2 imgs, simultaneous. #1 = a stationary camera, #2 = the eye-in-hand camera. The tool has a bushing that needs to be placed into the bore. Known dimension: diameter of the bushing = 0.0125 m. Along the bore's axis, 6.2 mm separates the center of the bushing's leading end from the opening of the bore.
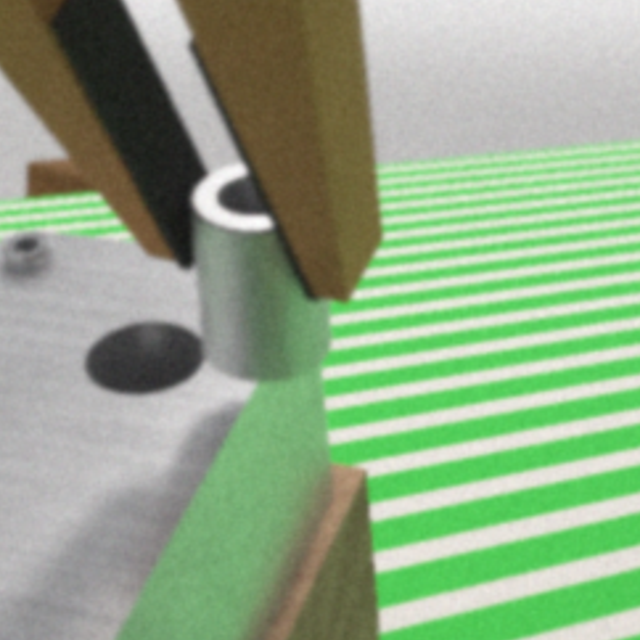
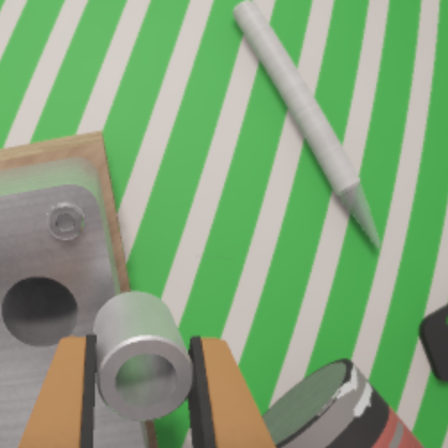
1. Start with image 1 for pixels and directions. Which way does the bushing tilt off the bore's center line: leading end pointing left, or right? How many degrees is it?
3 deg left
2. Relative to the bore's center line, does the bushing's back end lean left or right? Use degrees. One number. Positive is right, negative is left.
3
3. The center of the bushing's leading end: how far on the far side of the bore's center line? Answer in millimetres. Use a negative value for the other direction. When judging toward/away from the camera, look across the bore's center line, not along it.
-8.8
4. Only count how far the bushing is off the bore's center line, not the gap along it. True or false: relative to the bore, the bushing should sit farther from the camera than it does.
True
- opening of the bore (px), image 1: (144, 357)
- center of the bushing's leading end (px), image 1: (266, 344)
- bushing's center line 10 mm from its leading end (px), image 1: (261, 259)
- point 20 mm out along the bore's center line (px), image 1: (119, 197)
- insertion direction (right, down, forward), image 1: [0.20, 0.81, 0.55]
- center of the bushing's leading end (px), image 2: (134, 329)
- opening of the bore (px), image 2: (39, 312)
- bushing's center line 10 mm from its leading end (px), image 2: (140, 356)
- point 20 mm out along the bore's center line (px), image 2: (25, 371)
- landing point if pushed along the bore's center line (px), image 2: (131, 313)
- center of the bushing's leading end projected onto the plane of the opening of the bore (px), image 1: (272, 394)
